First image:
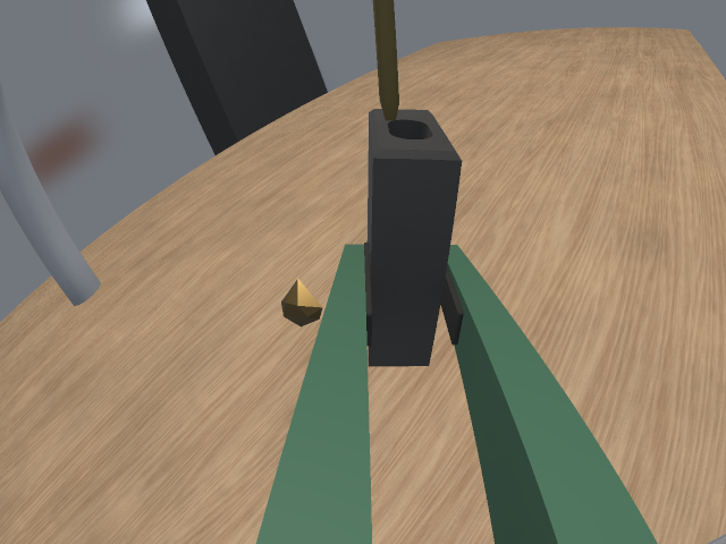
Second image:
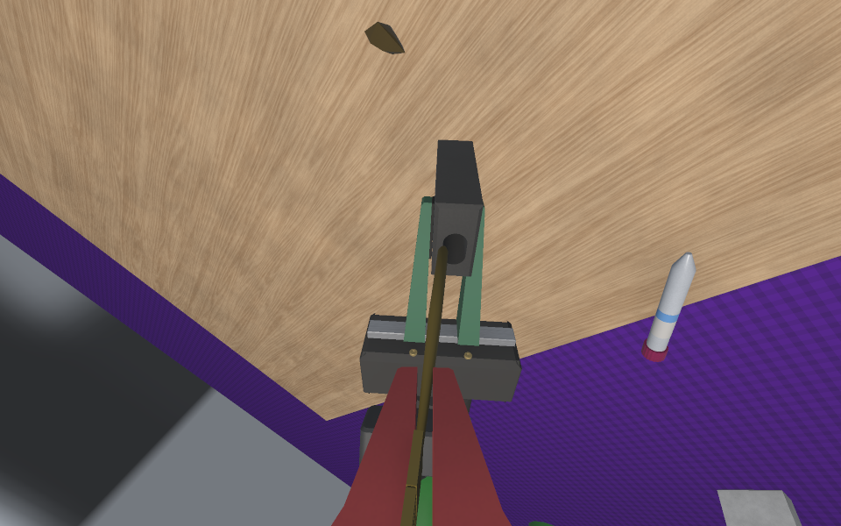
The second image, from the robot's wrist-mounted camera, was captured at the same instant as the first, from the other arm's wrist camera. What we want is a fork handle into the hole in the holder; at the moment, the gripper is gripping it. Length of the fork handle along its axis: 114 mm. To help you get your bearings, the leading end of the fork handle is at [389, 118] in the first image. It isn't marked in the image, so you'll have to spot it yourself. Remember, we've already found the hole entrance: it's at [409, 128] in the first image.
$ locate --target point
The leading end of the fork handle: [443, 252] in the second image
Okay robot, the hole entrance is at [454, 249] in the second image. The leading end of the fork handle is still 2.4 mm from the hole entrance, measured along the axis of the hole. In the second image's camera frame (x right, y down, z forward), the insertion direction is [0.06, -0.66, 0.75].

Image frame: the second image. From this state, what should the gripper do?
Swing the fork handle's rear end 4° right and 3° away from the camera, pivoting on its leading end. Shift the fork handle 0.0045 m right. Then push it straight in.
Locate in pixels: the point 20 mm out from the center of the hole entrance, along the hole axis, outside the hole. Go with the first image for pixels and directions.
[413, 44]
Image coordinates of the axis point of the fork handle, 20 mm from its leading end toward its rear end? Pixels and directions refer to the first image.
[385, 32]
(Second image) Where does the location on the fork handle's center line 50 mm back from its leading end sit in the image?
[430, 354]
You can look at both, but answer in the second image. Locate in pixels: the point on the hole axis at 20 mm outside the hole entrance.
[455, 284]
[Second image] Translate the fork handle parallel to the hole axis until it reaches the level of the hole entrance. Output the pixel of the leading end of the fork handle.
[443, 248]
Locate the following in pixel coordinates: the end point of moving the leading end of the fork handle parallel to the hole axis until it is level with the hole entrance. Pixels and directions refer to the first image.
[389, 127]
